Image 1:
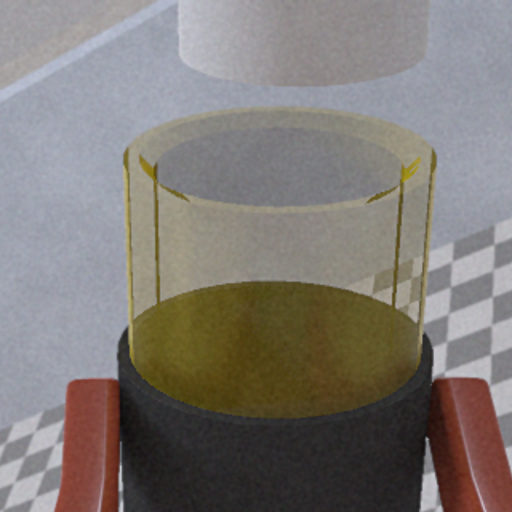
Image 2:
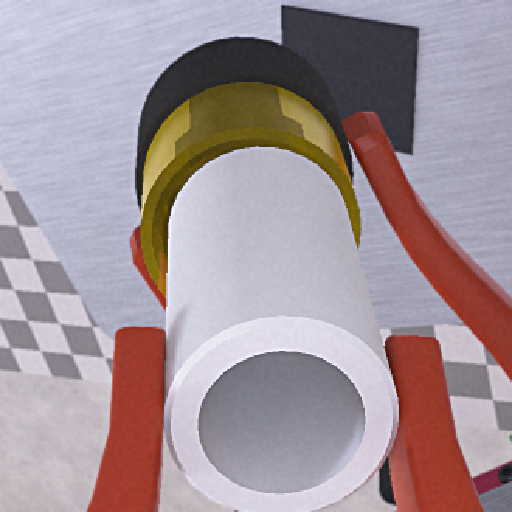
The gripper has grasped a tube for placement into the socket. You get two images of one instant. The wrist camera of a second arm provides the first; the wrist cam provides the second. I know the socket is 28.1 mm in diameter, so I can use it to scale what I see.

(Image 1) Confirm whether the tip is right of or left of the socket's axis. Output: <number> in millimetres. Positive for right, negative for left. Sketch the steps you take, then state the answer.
Tip at (302, 48), socket at (278, 154)
Gap along the axis ≈ 10.8 mm
Pushed straight in, it lands at (299, 143)
Its miss has a component of 20.0 px right
Scale that way ≈ 8.9 px/mm
Offset = 20.0 / 8.9 = 2.2 mm
Answer: 2.2
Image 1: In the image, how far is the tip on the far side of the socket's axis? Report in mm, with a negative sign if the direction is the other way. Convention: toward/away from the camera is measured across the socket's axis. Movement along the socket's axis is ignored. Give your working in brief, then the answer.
Image 1: tip at (302, 48), socket at (278, 154)
Image 2: tip at (258, 233), socket at (250, 234)
Let g be the gap along the axis, d the offset away from image 1's camera, and s the offset to the right in image 1
s ≈ 2.2 mm
In image 1 it looks 11.5 mm out along the axis: 0.94 g + 0.33 d = 11.5
In image 2 it looks 0.1 mm out along the axis: 0.38 g - 0.89 d - 0.23 s = 0.1
Solving: g = 10.8 mm, d = 4.0 mm
Answer: 4.0
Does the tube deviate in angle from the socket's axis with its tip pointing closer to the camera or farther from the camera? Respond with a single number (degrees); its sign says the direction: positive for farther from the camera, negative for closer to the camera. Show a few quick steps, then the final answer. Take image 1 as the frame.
If it were straight, the tube would be seen about 74° from end-on
It's seen about 74° from end-on
Its back end leans 74 - 74 = 0°
Answer: 0
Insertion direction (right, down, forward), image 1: [0.03, 0.86, 0.51]
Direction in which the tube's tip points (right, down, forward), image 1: [0.04, 0.85, 0.52]
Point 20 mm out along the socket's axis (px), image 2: (256, 286)
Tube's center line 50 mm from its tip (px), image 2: (278, 400)
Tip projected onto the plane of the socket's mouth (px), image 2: (254, 207)
